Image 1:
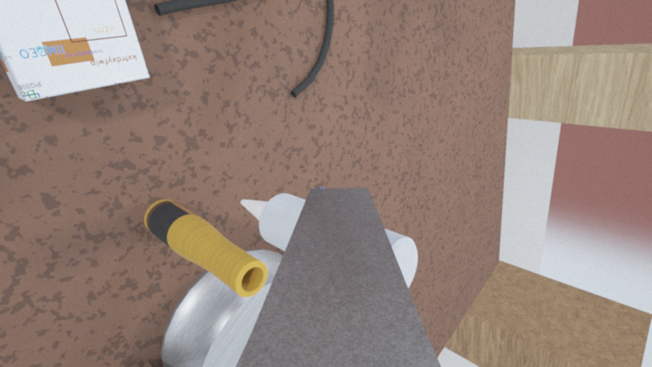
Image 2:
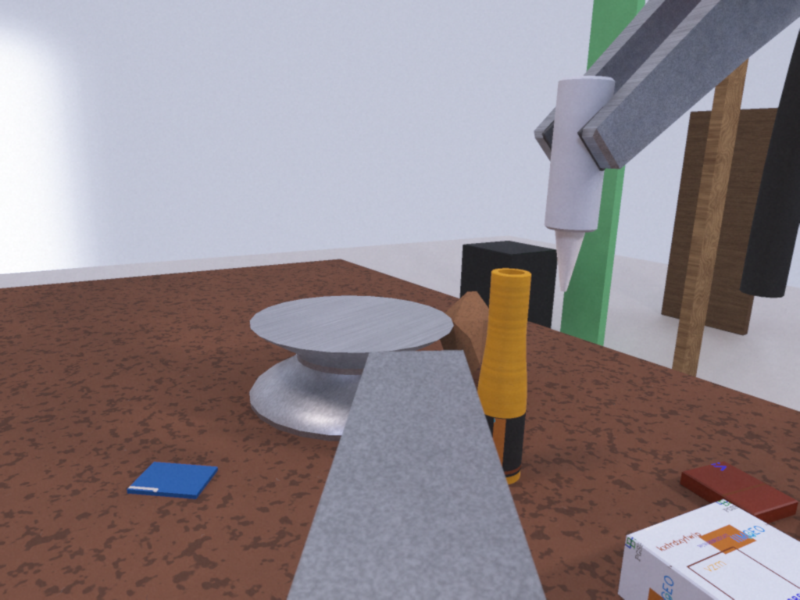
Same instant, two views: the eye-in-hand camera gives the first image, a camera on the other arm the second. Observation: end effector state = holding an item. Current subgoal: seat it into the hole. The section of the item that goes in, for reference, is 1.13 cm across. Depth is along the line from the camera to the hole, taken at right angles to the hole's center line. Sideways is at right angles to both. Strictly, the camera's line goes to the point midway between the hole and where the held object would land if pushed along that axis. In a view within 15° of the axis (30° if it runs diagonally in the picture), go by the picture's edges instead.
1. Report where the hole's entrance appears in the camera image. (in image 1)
(252, 279)
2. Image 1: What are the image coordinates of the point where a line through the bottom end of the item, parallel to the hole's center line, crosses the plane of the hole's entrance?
(242, 201)
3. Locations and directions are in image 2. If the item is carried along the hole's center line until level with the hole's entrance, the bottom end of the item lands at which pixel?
(563, 291)
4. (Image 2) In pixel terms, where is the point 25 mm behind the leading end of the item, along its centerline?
(570, 225)
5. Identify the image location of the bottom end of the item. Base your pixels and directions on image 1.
(243, 201)
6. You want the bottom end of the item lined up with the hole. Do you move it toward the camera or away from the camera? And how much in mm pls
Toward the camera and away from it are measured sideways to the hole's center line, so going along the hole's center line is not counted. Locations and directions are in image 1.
28 mm away
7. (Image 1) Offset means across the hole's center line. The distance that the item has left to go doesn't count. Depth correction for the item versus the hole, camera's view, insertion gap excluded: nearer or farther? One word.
farther
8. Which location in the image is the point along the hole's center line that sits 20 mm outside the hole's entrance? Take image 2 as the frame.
(514, 226)
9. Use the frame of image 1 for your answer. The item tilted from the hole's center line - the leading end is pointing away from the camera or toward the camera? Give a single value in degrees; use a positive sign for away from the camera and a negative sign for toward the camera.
1
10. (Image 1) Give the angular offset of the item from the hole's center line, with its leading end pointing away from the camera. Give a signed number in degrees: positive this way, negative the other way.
1
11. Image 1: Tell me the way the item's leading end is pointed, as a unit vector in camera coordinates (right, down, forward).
[-0.72, -0.21, 0.67]
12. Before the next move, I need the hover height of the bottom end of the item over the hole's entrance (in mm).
0
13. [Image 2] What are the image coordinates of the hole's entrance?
(511, 272)
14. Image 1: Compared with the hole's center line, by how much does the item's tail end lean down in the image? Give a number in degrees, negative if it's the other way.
0
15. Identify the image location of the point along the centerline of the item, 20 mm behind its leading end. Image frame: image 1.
(272, 215)
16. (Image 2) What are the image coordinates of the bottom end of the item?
(563, 290)
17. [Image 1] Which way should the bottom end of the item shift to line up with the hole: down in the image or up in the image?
Down
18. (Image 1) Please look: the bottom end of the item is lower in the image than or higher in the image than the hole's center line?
Higher
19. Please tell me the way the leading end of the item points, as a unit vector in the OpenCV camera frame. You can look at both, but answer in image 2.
[-0.03, 0.96, 0.26]
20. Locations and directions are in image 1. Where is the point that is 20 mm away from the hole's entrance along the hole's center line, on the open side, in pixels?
(280, 298)
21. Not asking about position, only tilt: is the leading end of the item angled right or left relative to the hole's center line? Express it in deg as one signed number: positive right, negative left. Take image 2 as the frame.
0
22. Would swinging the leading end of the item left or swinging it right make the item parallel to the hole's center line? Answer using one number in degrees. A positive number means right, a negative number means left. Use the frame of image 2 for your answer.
0
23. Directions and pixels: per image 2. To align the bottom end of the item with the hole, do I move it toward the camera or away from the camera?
Away
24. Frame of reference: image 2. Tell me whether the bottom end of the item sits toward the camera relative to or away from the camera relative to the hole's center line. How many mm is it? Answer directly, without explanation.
32 mm toward
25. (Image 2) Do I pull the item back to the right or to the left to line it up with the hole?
left
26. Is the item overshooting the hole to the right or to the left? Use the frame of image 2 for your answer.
right
